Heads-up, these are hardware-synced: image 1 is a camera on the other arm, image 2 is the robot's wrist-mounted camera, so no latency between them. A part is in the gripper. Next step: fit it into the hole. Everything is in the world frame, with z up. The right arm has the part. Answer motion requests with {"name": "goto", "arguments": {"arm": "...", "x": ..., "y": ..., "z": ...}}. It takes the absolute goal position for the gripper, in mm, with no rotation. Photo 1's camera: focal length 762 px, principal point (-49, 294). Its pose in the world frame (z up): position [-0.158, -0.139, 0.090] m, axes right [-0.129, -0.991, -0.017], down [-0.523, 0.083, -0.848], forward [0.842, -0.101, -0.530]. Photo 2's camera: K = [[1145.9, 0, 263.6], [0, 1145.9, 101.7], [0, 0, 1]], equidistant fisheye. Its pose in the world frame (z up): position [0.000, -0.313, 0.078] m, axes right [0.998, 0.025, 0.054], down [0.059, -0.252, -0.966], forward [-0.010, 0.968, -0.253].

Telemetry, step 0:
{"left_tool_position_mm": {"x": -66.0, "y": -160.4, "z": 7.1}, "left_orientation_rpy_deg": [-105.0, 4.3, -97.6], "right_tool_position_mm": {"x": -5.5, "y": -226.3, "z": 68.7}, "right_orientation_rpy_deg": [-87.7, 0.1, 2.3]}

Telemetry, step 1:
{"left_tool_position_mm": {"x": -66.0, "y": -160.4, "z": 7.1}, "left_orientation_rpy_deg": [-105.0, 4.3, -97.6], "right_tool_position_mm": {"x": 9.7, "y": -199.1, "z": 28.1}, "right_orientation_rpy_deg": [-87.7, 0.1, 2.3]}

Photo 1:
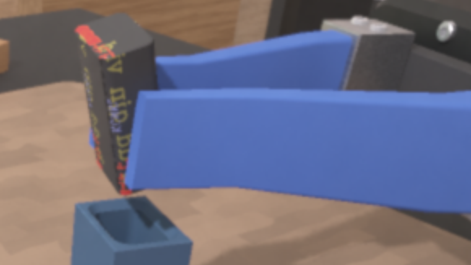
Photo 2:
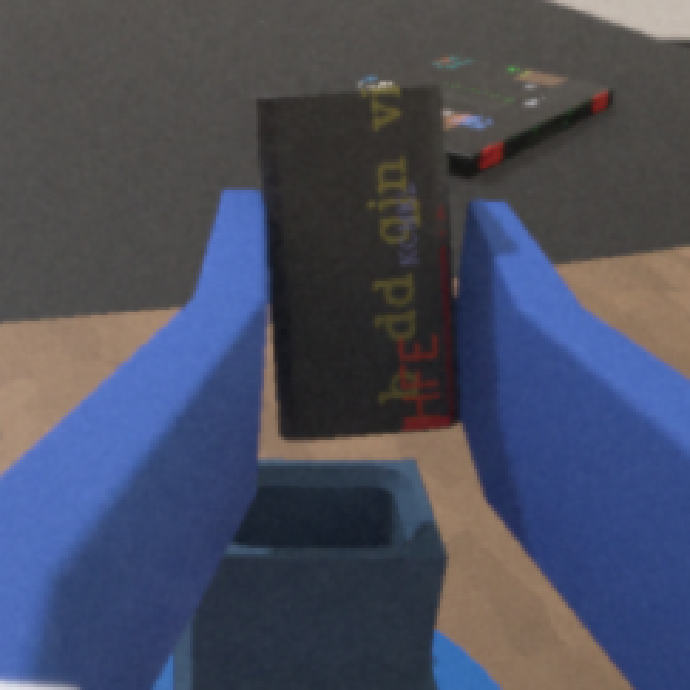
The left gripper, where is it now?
{"x": -66.0, "y": -160.4, "z": 7.1}

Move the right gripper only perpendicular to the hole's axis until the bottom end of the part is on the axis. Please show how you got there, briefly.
Now at {"x": 9.7, "y": -199.1, "z": 28.1}
Move by {"x": -4.8, "y": 0.1, "z": 0.0}
x: 9.7 - 4.8 = 4.9
y: -199.1 + 0.1 = -199.0
z: 28.1 + 0.0 = 28.1
Answer: {"name": "goto", "arguments": {"arm": "right", "x": 4.9, "y": -199.0, "z": 28.1}}
